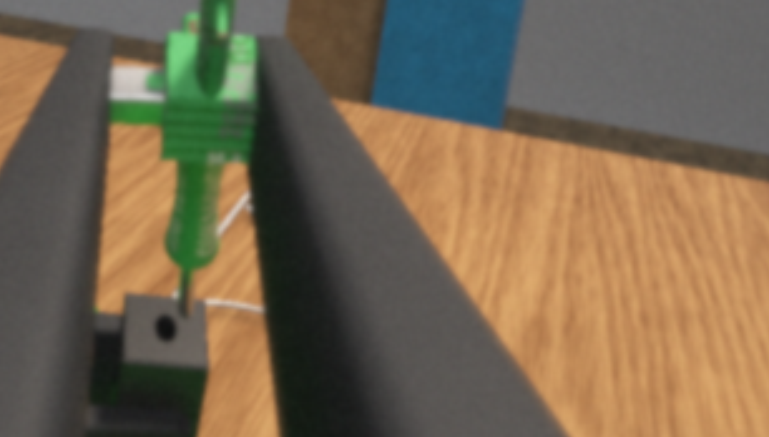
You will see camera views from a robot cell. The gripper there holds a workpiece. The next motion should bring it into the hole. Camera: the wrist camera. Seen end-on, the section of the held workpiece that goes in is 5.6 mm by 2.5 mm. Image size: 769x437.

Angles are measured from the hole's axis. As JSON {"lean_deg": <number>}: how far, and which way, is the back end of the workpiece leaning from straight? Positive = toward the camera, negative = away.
{"lean_deg": 21}
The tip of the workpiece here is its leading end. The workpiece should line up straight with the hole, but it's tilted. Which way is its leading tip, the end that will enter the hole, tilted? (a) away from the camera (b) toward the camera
a
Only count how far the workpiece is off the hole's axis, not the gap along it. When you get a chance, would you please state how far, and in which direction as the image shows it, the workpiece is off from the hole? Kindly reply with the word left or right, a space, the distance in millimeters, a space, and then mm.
right 2 mm
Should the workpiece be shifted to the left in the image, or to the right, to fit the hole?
It should be shifted to the left.
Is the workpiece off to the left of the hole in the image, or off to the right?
It's off to the right.
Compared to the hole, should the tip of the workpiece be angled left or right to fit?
Left.
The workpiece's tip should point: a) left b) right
a
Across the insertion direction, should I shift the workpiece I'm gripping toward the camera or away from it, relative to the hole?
I should shift it away from the camera.
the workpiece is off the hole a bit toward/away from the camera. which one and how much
toward, 6 mm
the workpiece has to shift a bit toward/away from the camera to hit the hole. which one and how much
away, 6 mm
